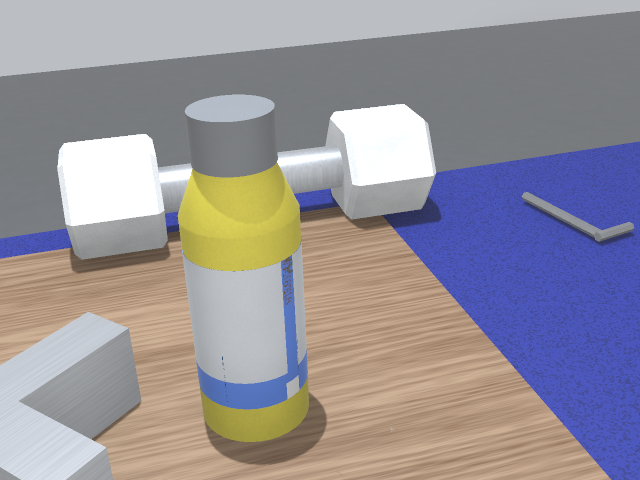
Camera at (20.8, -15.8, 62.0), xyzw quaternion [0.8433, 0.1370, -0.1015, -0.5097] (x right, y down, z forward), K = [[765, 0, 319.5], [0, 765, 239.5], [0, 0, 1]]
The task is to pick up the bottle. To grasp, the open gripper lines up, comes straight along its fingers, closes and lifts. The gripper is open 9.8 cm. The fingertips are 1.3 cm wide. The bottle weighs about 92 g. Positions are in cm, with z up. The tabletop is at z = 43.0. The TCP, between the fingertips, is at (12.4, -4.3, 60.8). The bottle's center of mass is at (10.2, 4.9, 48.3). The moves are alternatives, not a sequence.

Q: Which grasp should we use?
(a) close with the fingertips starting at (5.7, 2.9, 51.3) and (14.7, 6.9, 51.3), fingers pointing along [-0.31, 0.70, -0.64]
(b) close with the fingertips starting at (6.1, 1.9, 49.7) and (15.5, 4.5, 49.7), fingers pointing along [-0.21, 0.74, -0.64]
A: (a)

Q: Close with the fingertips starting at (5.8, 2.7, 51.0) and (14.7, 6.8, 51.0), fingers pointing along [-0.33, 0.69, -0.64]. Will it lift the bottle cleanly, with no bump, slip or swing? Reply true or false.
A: true
